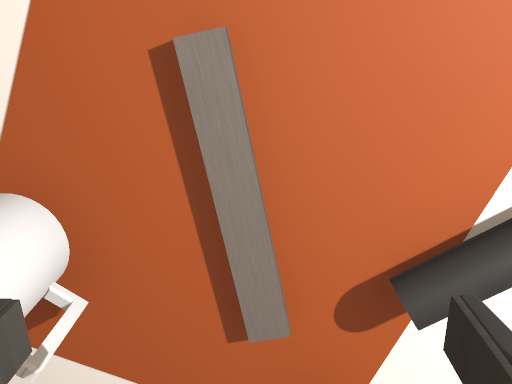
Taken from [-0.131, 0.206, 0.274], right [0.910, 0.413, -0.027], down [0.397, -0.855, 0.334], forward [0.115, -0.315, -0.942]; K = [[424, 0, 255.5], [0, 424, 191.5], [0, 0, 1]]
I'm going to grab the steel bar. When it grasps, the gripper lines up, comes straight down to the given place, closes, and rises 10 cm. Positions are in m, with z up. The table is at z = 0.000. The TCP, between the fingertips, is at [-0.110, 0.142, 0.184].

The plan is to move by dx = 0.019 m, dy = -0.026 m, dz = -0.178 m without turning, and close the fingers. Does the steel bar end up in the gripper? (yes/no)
yes

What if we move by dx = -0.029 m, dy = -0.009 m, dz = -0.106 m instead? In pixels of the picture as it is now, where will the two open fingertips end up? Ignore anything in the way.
[81, 181] and [297, 177]

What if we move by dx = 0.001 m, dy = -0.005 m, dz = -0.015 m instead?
[52, 306] and [416, 304]

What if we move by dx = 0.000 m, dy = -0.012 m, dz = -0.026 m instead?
[60, 303] and [393, 300]
